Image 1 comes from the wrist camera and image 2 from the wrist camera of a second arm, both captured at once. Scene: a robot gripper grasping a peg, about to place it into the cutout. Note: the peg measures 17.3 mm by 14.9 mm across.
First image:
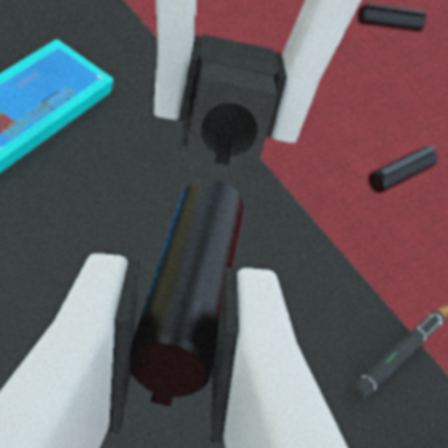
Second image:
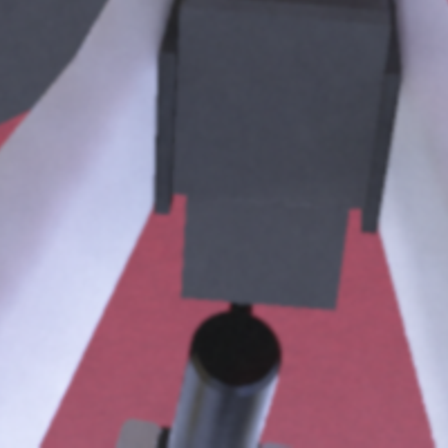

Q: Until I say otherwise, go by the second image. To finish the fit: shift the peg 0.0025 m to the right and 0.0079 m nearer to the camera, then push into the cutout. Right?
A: No. Tilt the peg's rear end 6 deg to the right and 9 deg nearer to the camera, pivoting on its tip. Then make that move, and push it straight in.
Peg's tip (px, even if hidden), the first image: (212, 204)
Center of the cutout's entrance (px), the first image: (229, 130)
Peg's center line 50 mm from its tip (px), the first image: (171, 358)
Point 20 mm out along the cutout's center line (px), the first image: (229, 158)
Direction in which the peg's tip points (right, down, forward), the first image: [0.15, -0.55, 0.82]
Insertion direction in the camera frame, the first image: [0.02, -0.45, 0.89]
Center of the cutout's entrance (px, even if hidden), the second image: (263, 236)
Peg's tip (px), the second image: (237, 348)
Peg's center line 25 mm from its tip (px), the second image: (215, 432)
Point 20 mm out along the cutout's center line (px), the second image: (254, 341)
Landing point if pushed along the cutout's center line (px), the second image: (249, 196)
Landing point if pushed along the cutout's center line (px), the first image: (213, 155)
